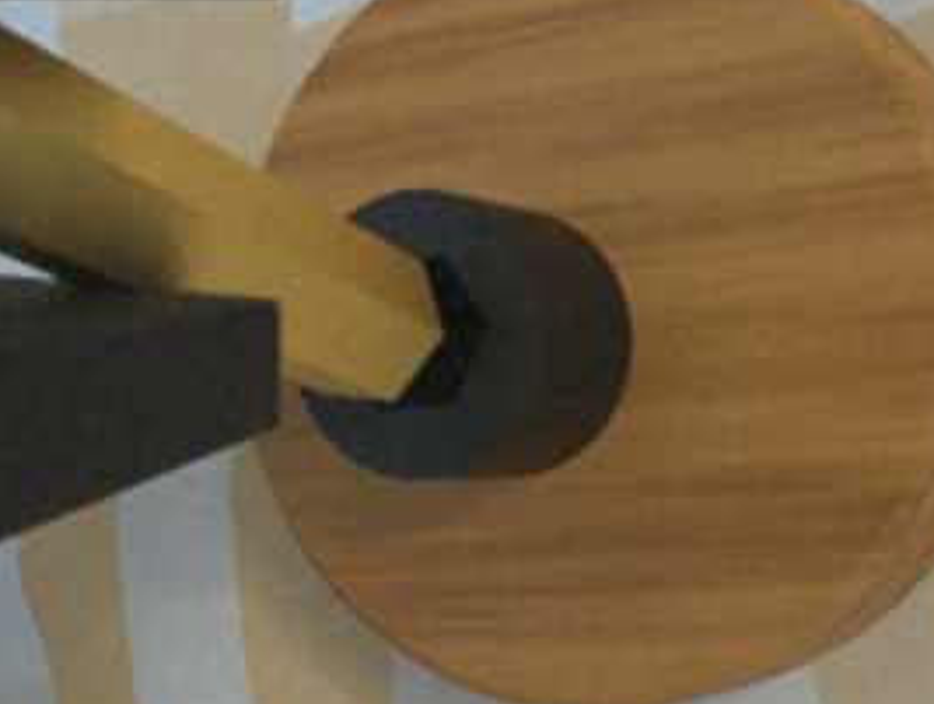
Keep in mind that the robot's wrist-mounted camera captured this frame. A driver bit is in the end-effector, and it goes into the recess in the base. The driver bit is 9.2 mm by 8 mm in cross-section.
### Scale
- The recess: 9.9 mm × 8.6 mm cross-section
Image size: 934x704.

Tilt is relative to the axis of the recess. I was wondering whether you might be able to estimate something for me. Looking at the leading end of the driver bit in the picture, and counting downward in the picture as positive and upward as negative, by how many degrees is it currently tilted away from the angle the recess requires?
+11.7°
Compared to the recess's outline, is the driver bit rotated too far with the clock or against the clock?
with
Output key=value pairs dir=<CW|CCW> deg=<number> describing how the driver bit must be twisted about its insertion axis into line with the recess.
dir=CCW deg=10.4
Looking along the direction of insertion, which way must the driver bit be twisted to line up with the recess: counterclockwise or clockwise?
counterclockwise
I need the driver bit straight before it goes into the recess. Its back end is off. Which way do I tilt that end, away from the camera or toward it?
Toward the camera.
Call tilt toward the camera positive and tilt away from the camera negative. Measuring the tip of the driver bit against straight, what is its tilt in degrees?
+1.7°
